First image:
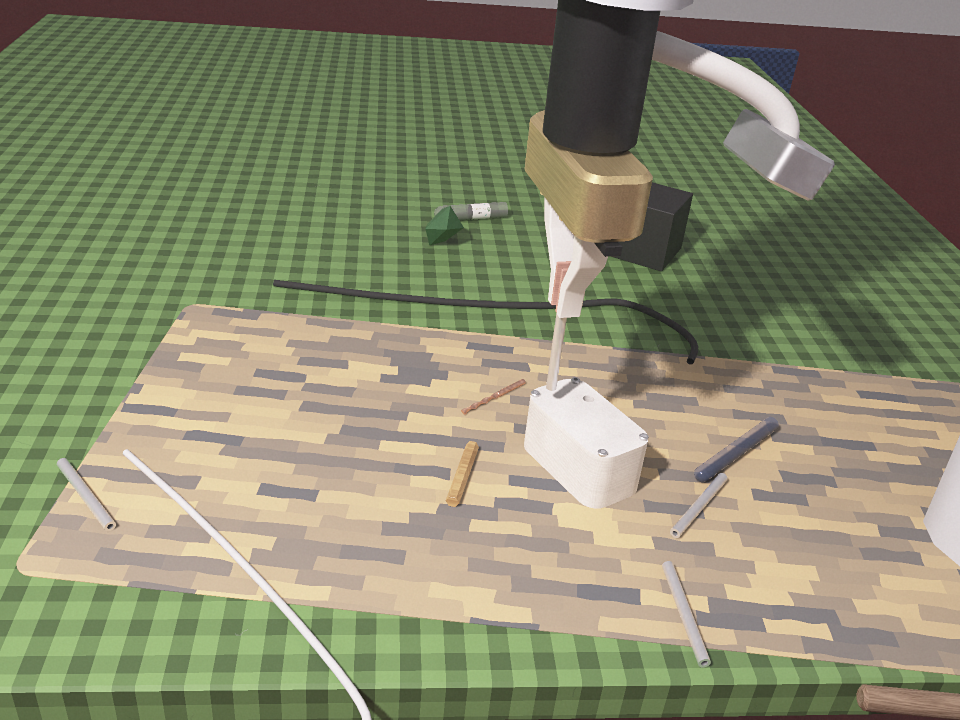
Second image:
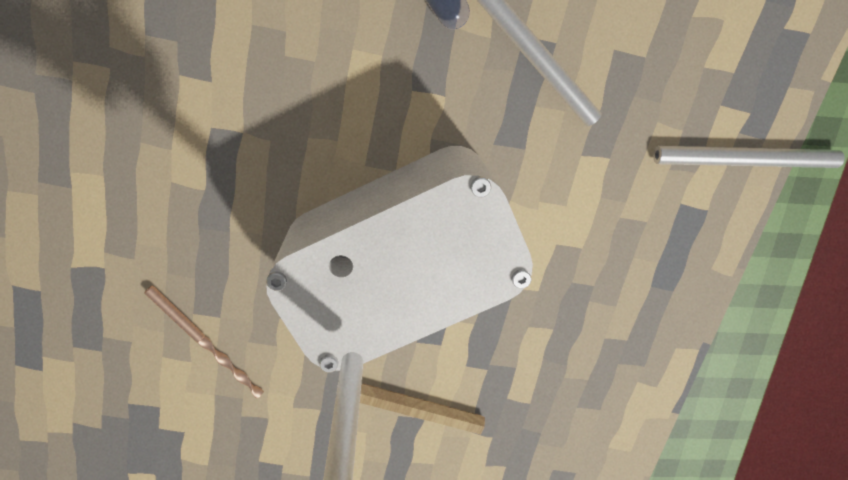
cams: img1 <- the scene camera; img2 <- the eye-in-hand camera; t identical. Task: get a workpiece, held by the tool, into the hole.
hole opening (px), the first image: (588, 398)
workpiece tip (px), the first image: (551, 387)
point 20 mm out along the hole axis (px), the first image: (593, 372)
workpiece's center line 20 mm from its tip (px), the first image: (555, 361)
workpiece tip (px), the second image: (352, 361)
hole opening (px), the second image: (341, 266)
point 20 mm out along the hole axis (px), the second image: (335, 296)
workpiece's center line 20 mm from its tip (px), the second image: (347, 403)
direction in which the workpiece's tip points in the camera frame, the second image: [-0.05, -0.38, 0.92]
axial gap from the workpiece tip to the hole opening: 11.1 mm
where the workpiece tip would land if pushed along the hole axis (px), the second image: (354, 341)
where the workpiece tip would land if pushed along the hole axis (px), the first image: (549, 402)
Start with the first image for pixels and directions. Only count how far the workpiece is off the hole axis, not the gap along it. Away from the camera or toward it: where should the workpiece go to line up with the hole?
Away from it
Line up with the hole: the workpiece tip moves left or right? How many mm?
24.3 mm right
